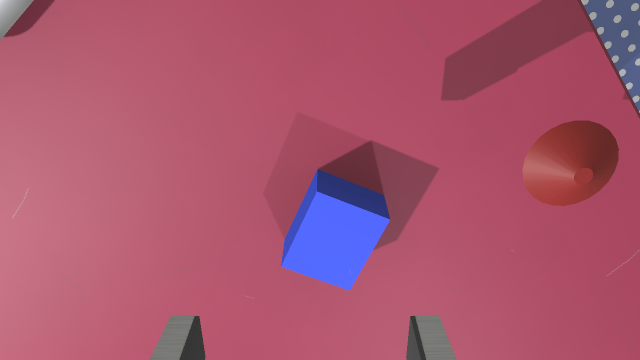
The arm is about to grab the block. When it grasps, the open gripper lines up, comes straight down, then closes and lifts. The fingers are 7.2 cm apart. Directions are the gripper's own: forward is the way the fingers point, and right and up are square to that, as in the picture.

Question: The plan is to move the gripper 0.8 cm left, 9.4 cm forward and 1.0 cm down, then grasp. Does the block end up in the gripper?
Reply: No

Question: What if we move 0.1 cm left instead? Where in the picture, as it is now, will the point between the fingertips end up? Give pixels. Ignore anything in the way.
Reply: [303, 336]

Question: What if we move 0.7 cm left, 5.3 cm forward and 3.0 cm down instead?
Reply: [296, 302]

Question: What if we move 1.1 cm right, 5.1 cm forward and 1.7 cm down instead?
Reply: [334, 283]

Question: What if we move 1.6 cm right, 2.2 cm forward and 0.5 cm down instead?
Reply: [347, 306]
